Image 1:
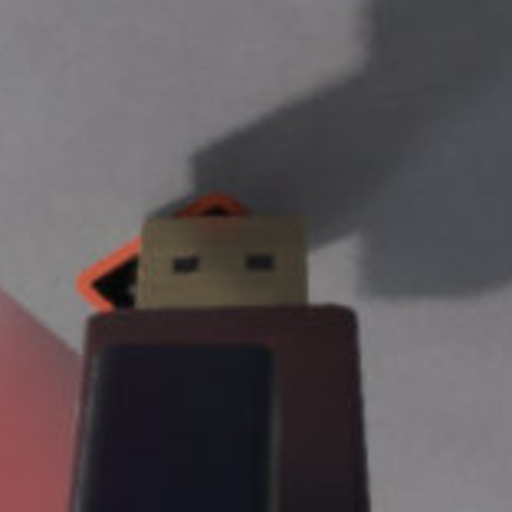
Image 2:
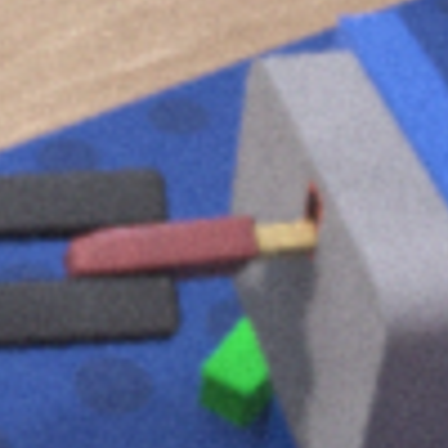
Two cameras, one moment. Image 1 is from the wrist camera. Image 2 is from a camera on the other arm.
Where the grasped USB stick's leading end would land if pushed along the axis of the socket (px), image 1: x=225, y=236

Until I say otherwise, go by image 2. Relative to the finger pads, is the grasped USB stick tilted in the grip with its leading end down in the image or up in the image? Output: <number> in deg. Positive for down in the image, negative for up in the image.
-3
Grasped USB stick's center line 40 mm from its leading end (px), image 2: x=99, y=261
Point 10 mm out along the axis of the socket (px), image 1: x=172, y=356
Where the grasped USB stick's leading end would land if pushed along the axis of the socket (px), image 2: x=307, y=239
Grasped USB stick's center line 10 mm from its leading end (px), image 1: x=224, y=328
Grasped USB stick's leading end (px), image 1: x=225, y=238
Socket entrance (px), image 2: x=311, y=221
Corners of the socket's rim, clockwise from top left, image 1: x=86, y=283, x=219, y=201, x=263, y=245, x=132, y=324
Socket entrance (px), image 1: x=174, y=264
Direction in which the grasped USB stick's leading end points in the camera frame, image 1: [-0.05, -0.70, 0.72]

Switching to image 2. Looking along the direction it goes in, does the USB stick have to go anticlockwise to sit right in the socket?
Yes

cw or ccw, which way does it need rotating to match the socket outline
ccw

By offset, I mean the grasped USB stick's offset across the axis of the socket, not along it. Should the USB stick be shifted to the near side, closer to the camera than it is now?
Yes

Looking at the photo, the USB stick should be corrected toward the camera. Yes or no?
Yes
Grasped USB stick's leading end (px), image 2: x=306, y=239

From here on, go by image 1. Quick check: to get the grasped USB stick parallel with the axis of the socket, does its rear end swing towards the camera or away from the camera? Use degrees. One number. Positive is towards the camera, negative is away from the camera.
-1

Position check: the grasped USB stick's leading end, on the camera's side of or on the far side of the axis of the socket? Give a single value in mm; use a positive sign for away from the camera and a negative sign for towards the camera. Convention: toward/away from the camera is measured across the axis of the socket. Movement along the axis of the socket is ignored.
-2.9

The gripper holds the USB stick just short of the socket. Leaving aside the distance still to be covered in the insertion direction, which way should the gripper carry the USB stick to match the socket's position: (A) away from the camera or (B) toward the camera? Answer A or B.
A
